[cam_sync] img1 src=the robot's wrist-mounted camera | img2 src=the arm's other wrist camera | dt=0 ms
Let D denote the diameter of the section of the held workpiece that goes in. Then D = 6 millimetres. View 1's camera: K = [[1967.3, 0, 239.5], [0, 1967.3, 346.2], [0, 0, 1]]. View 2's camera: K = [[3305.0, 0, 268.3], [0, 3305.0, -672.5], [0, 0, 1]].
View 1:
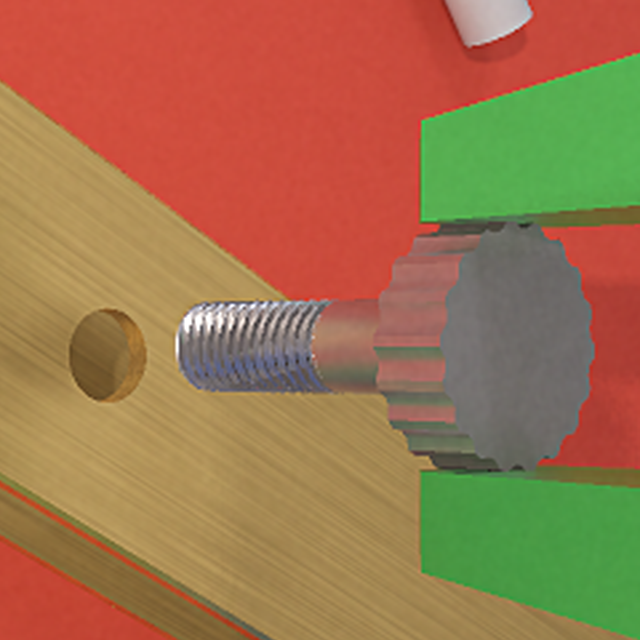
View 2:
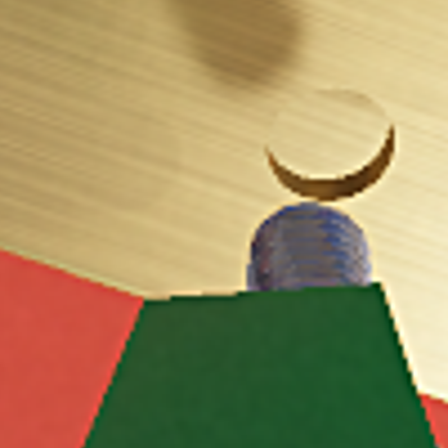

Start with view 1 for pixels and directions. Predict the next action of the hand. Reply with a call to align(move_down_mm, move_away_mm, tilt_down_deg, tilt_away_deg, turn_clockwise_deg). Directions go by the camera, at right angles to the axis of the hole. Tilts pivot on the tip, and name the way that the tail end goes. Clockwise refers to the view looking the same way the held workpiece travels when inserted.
align(0.5, -2.0, -1, -6, 0)
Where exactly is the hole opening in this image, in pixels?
(108, 355)
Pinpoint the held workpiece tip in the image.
(204, 346)
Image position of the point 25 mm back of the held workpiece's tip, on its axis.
(506, 346)
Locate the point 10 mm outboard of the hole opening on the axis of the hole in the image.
(196, 354)
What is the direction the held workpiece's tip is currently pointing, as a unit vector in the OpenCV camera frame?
[-0.70, 0.00, 0.71]
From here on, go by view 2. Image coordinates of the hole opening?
(330, 145)
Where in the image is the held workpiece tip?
(309, 252)
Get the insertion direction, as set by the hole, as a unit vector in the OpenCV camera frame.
[-0.09, -0.30, 0.95]
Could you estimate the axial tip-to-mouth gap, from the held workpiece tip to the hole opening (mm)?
8 mm
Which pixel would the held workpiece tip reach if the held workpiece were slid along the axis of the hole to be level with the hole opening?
(292, 159)
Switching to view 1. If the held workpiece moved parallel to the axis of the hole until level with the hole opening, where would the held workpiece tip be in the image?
(131, 347)
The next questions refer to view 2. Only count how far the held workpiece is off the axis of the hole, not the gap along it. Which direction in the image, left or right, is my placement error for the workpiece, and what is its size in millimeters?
Left, 2 mm
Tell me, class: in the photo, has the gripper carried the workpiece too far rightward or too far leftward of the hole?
It has carried it too far leftward.
